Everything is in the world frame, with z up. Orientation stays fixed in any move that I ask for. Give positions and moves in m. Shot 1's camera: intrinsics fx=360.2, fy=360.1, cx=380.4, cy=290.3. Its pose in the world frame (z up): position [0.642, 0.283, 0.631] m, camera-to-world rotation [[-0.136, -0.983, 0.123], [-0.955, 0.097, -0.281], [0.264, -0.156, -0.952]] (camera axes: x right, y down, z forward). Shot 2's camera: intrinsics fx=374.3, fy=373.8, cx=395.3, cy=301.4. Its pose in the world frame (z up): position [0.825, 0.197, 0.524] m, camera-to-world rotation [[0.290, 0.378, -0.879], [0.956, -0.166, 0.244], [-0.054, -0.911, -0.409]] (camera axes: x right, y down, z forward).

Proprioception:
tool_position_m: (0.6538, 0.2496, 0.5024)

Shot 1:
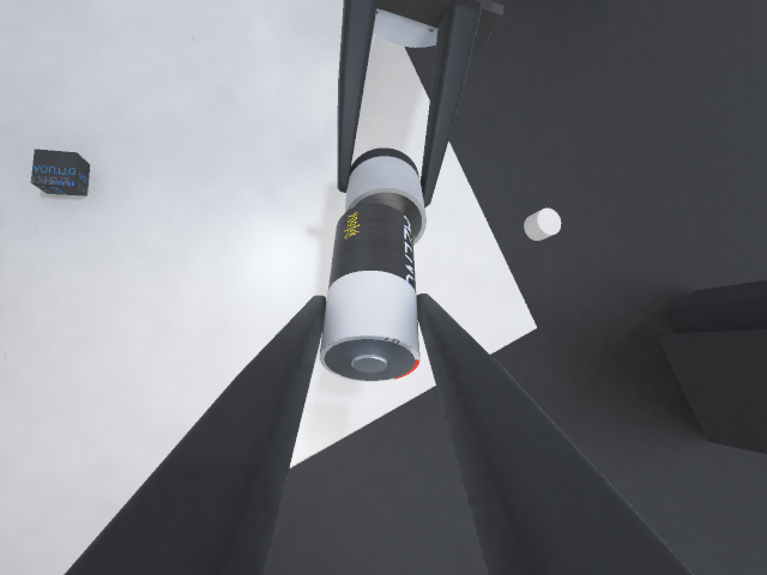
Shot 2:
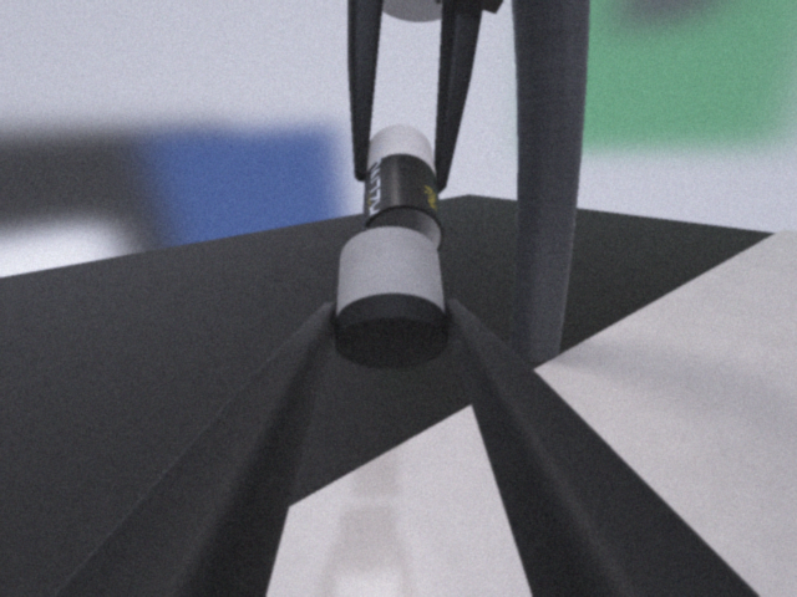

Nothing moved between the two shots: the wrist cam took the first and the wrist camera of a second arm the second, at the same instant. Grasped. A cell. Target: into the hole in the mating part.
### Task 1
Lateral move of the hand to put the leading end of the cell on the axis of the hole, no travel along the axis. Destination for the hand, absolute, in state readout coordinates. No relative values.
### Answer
(0.6516, 0.2443, 0.5015)
